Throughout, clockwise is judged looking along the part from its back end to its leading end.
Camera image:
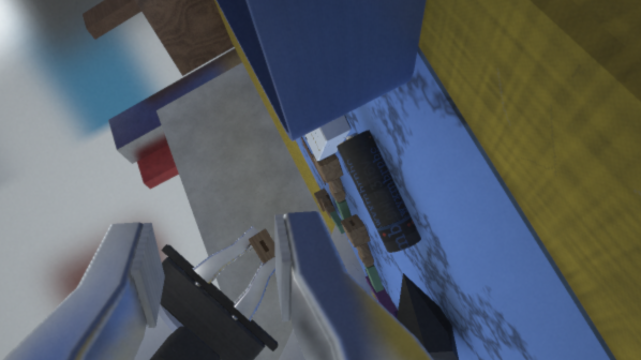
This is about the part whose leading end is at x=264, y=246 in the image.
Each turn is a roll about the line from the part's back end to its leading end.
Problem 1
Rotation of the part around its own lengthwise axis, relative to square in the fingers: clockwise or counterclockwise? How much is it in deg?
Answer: Counterclockwise, 17°
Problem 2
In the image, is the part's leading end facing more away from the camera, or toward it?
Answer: Toward
